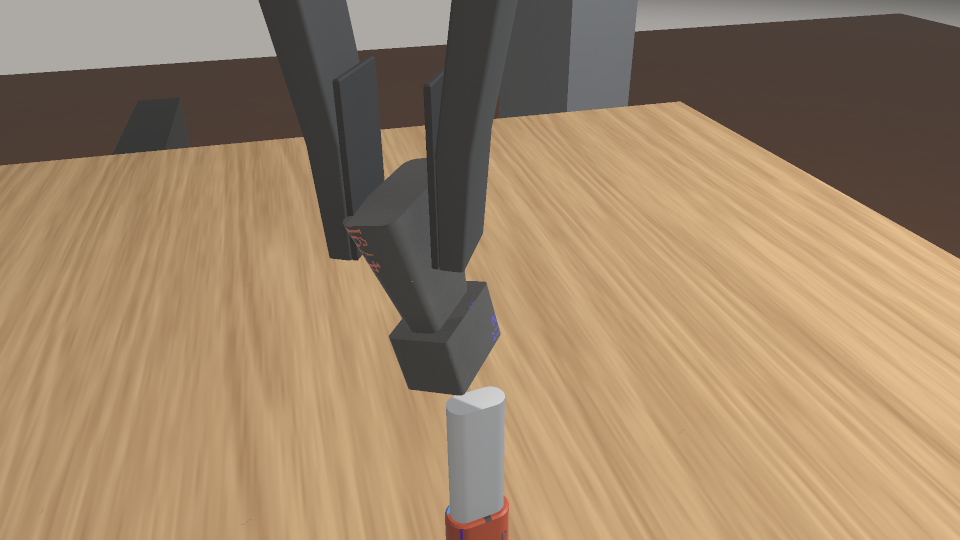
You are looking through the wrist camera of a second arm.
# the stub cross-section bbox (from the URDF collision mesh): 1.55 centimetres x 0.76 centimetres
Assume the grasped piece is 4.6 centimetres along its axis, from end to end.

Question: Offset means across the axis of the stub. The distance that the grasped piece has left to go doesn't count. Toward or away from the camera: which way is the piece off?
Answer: Toward the camera
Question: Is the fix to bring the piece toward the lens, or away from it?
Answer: Away from the lens, 1.8 mm.
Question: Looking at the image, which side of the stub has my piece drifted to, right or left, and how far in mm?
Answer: Left, 4.6 mm
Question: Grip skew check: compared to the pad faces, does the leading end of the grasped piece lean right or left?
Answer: right
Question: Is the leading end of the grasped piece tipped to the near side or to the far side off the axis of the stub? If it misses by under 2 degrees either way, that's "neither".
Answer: neither
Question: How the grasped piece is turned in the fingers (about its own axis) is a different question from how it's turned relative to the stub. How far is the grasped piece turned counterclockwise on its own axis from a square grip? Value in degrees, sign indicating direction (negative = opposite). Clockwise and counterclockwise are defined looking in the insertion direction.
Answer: -11
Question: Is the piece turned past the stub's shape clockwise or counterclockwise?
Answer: counterclockwise
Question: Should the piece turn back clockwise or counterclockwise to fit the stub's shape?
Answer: clockwise
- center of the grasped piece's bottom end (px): [455, 360]
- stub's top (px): [475, 400]
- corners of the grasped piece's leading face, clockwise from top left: [448, 329], [502, 333], [463, 397], [406, 390]
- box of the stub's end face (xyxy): [446, 386, 504, 414]
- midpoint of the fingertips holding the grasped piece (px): [408, 244]
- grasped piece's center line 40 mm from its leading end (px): [408, 215]
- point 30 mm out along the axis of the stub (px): [474, 299]
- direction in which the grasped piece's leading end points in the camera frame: [0.23, 0.83, 0.51]
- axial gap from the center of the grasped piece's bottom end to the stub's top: 13.8 mm
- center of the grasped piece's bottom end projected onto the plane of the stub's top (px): [457, 405]
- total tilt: 13 degrees
